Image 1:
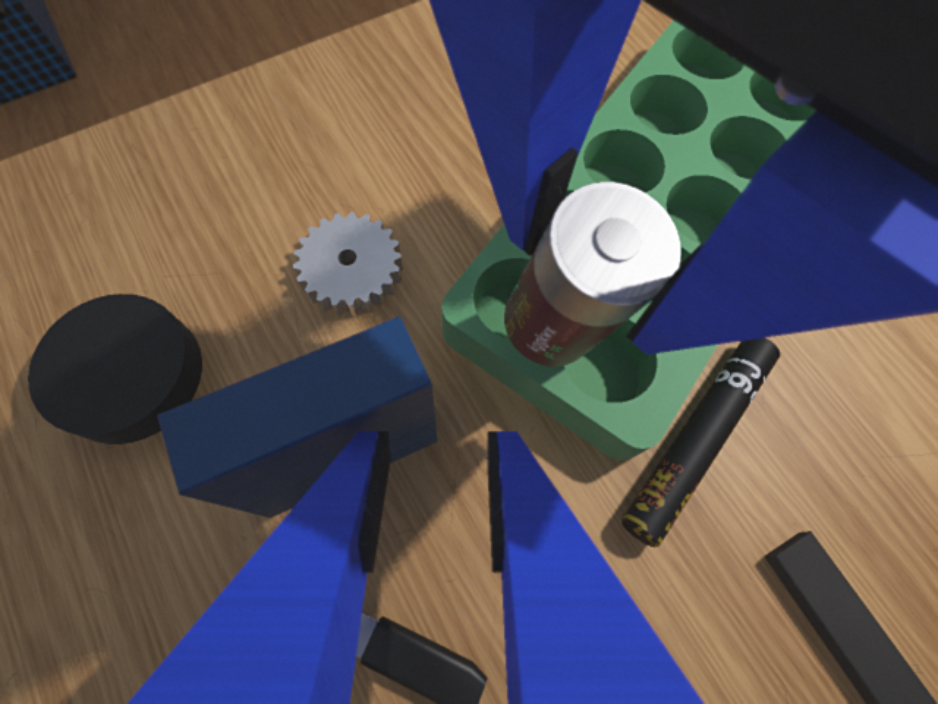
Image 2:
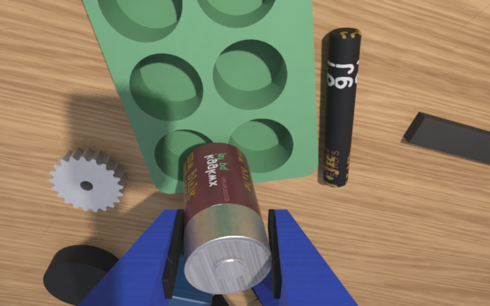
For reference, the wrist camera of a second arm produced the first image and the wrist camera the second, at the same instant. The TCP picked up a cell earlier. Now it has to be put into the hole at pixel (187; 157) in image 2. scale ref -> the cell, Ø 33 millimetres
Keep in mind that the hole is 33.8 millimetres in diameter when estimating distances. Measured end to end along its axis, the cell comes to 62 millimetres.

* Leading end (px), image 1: (550, 320)
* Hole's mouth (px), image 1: (519, 297)
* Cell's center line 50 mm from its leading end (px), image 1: (600, 259)
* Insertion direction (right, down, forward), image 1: [-0.03, 0.37, 0.93]
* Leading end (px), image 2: (216, 169)
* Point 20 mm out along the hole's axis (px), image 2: (182, 181)
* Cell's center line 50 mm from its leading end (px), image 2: (226, 245)
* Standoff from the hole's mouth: 0.78 cm
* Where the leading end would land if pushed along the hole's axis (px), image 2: (217, 160)
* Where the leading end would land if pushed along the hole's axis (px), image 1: (546, 329)
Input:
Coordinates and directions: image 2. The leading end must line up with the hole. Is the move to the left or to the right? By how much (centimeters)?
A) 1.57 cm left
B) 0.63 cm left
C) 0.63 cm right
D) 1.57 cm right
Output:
A
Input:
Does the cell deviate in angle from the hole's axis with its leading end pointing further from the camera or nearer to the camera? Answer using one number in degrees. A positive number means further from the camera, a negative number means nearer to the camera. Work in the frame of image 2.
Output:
1
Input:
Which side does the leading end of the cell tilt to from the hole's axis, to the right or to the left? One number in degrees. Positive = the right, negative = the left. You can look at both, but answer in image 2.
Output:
-7
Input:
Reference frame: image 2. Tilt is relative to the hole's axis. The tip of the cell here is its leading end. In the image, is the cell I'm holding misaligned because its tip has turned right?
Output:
No
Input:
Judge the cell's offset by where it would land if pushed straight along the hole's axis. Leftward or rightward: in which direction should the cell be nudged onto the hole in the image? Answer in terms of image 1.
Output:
Leftward
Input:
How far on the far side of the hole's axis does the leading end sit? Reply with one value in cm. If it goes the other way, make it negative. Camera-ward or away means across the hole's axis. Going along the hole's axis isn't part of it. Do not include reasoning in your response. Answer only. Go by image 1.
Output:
-0.87
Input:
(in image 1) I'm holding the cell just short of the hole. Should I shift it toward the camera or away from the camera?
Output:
I should shift it away from the camera.
